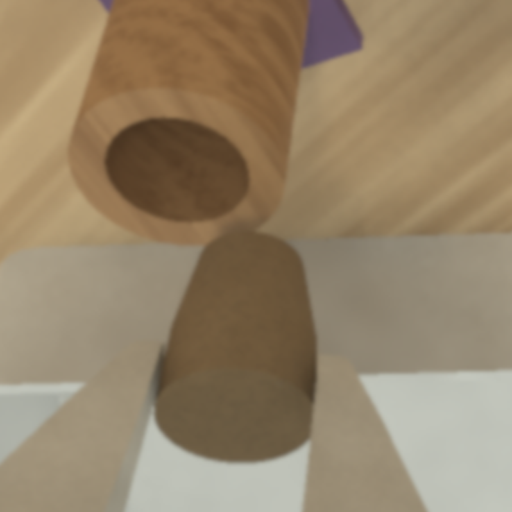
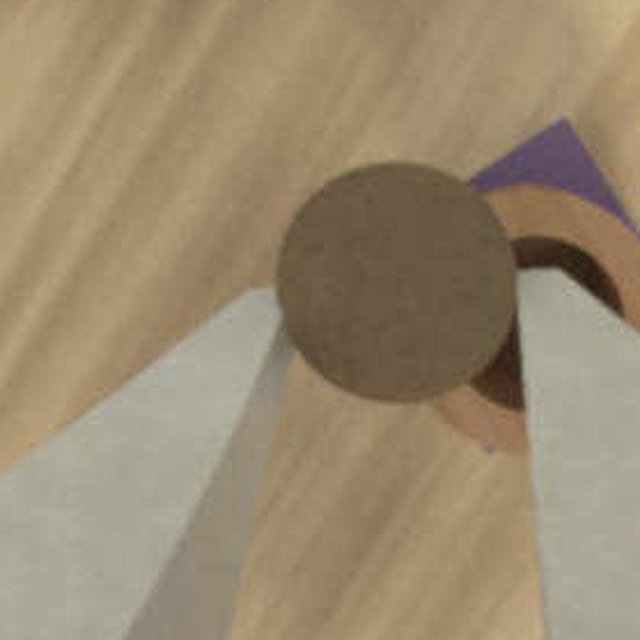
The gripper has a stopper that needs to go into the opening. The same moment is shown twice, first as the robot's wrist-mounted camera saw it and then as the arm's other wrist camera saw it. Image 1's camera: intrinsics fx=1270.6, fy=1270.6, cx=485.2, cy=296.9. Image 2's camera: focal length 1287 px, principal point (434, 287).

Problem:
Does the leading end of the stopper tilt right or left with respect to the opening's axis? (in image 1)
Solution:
left
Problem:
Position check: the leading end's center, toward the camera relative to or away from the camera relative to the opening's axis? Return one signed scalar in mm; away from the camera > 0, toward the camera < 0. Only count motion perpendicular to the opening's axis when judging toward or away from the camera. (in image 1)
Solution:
6.7
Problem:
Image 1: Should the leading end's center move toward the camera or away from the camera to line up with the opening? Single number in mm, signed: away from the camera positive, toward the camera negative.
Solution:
-6.7
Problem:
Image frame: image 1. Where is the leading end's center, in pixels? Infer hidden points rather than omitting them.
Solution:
(251, 267)
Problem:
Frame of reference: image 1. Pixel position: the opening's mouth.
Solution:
(177, 172)
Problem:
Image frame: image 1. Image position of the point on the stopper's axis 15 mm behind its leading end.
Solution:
(242, 355)
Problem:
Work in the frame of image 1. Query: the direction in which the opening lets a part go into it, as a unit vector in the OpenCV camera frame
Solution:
[-0.01, -0.75, 0.66]
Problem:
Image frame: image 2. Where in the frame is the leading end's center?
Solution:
(424, 259)
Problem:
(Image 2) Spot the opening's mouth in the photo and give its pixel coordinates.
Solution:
(534, 324)
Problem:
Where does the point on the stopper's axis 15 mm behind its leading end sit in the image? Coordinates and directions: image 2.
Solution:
(408, 272)
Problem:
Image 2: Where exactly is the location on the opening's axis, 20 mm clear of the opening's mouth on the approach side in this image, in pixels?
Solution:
(541, 353)
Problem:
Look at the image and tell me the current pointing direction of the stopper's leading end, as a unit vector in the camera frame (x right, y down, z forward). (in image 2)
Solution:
[0.09, -0.10, 0.99]
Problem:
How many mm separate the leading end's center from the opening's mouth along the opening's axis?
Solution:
8.3 mm
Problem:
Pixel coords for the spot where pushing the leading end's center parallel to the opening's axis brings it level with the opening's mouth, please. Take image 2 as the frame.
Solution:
(429, 253)
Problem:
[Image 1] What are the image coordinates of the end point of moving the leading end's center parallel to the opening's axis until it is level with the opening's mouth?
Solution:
(258, 223)
